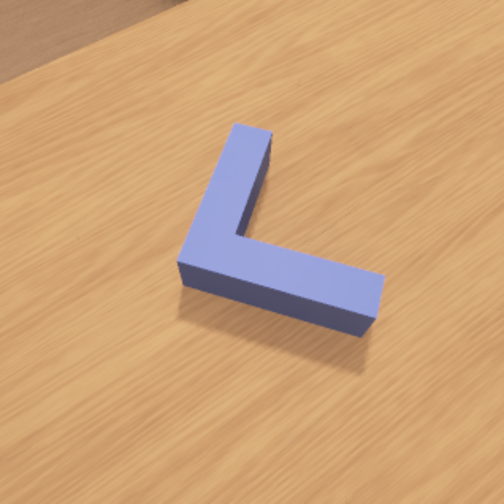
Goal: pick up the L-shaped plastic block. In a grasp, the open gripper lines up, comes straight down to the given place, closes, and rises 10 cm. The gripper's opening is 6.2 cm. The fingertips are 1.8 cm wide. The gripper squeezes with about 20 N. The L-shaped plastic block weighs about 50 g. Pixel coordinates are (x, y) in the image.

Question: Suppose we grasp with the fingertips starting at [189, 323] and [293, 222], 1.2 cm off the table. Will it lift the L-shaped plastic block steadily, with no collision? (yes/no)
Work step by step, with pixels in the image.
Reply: Way in: clear.
The fingers overlap it by 1.1 cm from their tips.
Width at the pads: 2.7 cm
Once gripped, the pads press on it head-on.
Weight: about 50 g
Center of mass: [258, 241], 1.6 cm horizontally from the middle of where it's gripped
The pads can hold that.
Answer: yes
